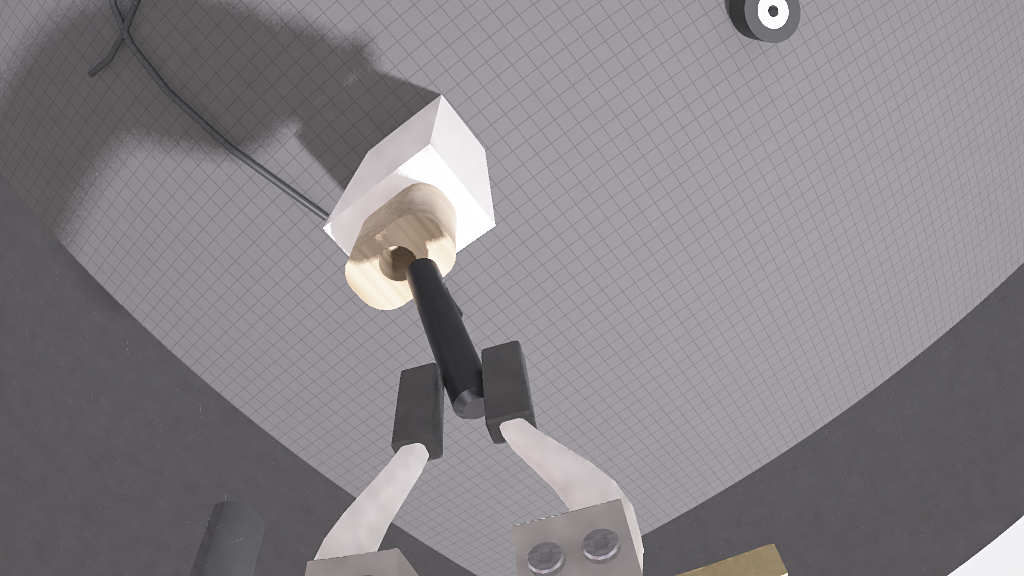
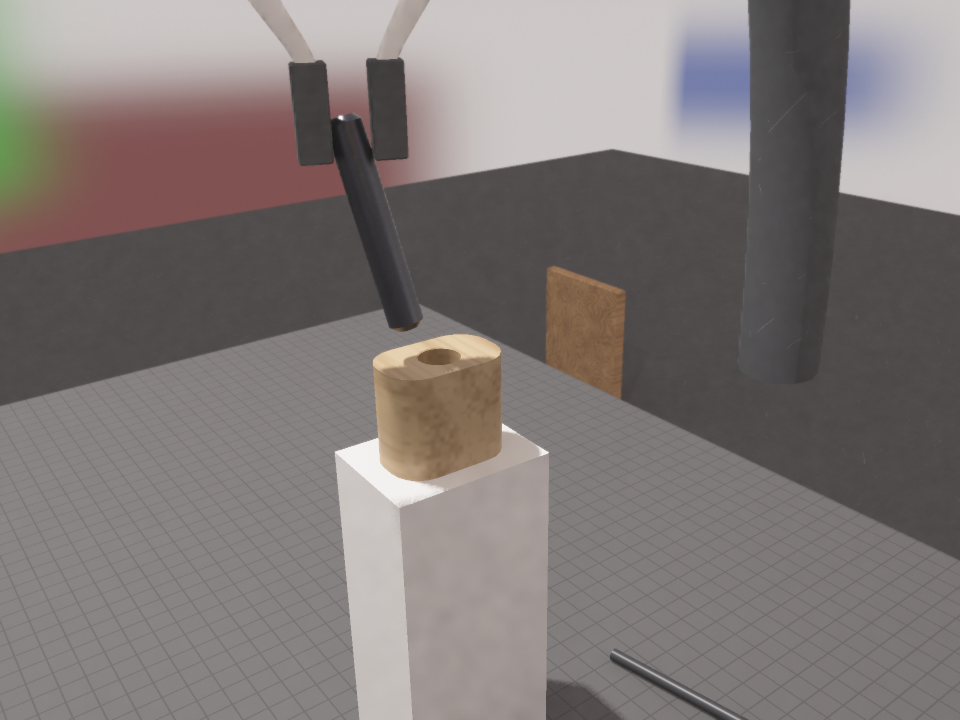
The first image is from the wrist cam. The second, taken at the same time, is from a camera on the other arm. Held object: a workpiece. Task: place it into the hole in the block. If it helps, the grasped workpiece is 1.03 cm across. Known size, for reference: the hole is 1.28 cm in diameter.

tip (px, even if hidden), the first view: (421, 269)
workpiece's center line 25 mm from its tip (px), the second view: (381, 244)
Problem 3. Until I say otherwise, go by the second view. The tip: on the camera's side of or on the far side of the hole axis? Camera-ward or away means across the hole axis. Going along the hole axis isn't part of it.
camera's side
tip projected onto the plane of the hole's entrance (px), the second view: (409, 360)
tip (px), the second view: (407, 327)
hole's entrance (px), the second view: (439, 356)
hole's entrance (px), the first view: (397, 264)
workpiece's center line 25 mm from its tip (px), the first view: (439, 316)
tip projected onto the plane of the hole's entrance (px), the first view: (423, 255)
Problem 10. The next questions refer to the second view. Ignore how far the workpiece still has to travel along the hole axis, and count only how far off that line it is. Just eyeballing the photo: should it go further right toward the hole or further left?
It should go further right.
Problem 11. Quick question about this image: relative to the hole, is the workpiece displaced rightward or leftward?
It's displaced leftward.
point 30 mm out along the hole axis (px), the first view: (387, 311)
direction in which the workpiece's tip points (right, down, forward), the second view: [0.27, 0.92, 0.28]
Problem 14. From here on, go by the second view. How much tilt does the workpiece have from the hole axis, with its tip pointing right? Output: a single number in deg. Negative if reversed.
14
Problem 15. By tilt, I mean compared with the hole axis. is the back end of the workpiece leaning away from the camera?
yes
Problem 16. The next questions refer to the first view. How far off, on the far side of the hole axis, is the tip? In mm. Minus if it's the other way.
-4.8
